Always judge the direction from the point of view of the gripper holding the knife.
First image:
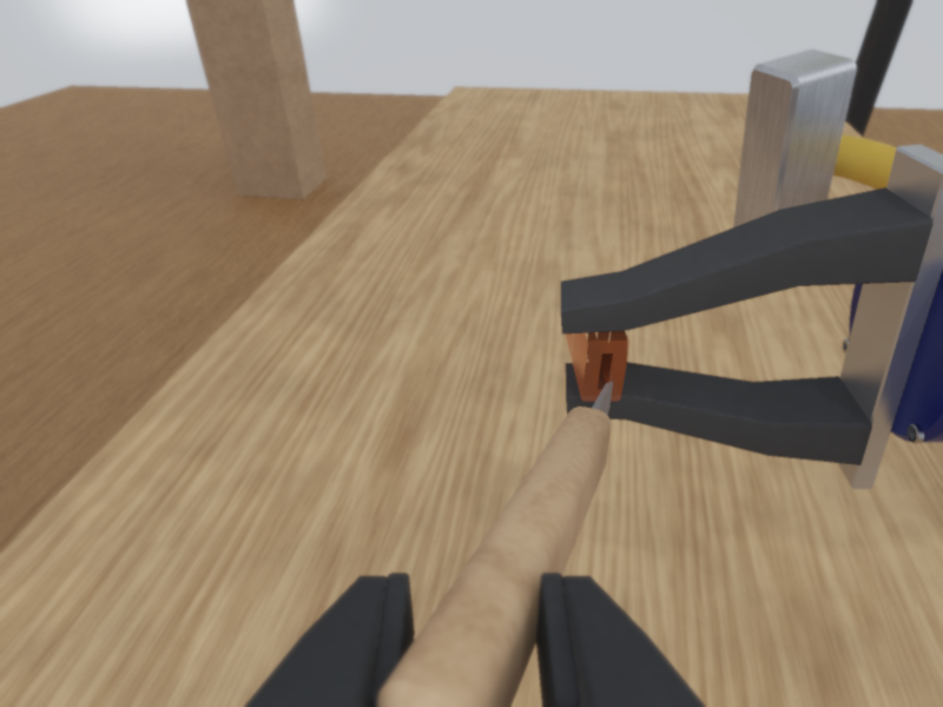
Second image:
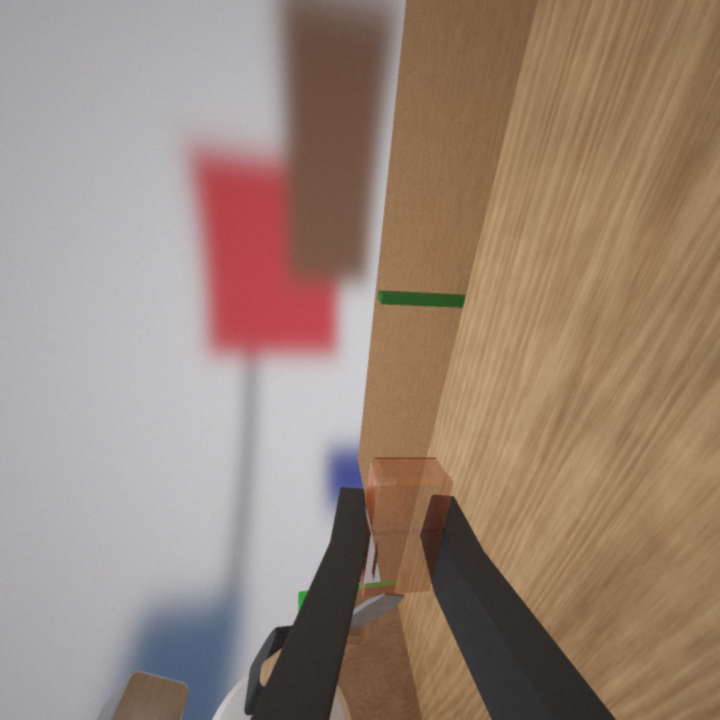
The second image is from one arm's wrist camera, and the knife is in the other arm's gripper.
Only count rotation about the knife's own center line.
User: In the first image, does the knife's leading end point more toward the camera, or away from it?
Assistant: Away
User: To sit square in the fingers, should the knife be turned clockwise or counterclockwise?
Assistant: Counterclockwise
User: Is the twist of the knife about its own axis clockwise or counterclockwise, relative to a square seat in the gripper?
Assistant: Clockwise
